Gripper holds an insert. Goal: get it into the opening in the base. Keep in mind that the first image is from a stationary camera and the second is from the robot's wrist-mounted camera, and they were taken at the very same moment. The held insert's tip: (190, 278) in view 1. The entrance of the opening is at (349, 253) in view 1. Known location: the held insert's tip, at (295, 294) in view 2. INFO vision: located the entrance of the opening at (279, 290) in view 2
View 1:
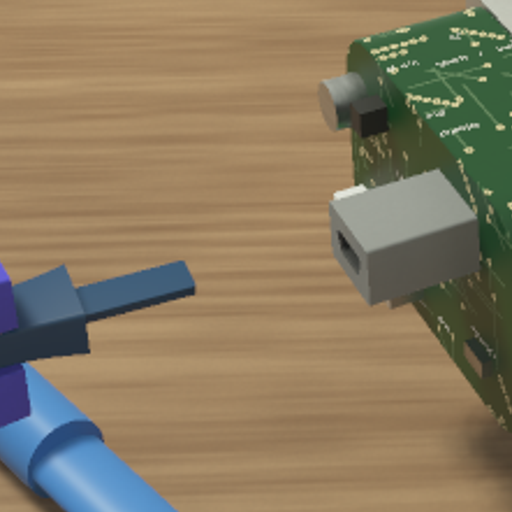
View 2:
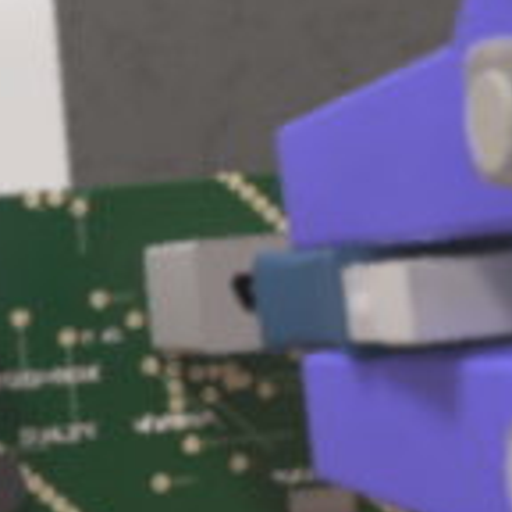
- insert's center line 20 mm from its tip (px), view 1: (40, 318)
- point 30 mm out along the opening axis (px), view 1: (133, 320)
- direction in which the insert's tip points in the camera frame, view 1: [0.91, -0.19, 0.37]
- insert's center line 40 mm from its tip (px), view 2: (468, 292)
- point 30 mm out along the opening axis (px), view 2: (410, 284)
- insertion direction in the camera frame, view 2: [-0.13, 0.06, 0.99]
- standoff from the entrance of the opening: 20.5 mm
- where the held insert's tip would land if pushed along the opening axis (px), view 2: (217, 297)
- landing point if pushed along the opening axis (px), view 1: (334, 234)
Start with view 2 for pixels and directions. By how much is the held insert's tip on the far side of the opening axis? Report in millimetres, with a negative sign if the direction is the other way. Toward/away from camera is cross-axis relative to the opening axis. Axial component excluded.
-5.2
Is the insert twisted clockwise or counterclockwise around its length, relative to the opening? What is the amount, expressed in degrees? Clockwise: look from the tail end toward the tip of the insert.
counterclockwise, 1°
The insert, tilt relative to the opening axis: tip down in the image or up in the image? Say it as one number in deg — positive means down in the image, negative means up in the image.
0
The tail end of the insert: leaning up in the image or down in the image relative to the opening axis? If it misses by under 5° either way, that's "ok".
ok
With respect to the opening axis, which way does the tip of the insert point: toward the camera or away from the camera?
away
